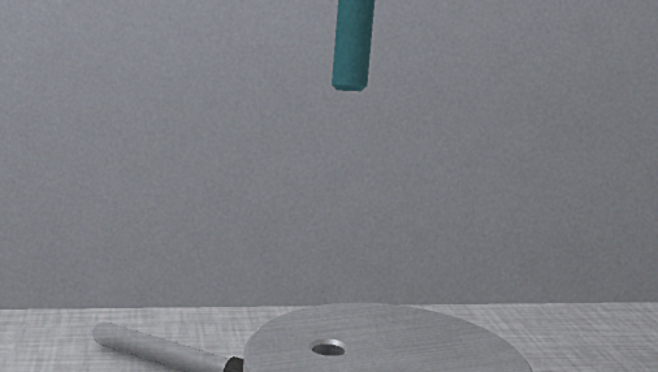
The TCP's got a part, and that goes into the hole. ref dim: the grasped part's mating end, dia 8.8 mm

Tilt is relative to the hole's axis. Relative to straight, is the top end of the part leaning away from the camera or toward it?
It leans 9 degrees away from the camera.

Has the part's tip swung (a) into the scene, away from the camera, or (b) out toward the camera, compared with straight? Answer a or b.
b
